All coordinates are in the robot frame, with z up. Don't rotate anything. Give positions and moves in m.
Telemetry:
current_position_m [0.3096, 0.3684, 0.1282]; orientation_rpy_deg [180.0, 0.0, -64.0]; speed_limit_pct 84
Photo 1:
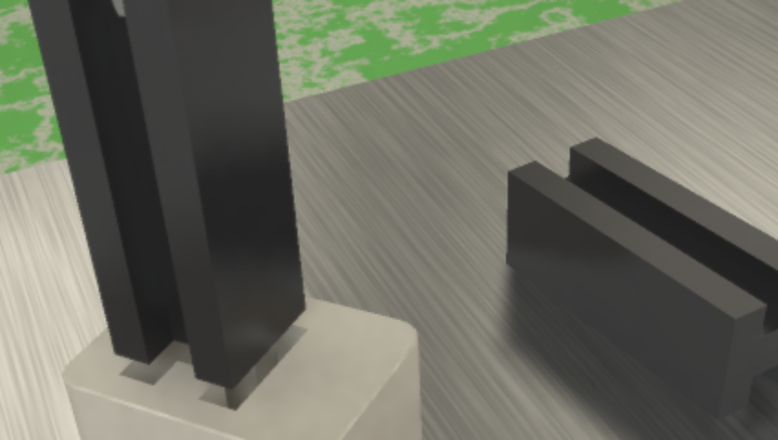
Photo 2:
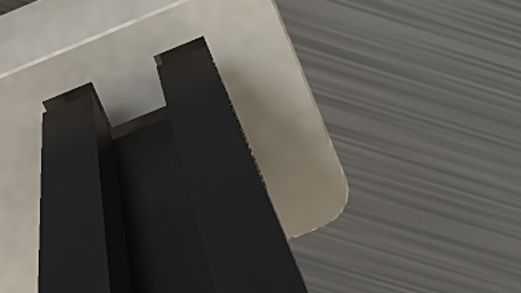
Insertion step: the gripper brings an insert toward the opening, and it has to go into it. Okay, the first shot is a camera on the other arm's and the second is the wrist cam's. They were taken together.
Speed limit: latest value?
84%

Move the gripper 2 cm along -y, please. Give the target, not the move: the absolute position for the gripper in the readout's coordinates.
[0.3096, 0.3484, 0.1282]
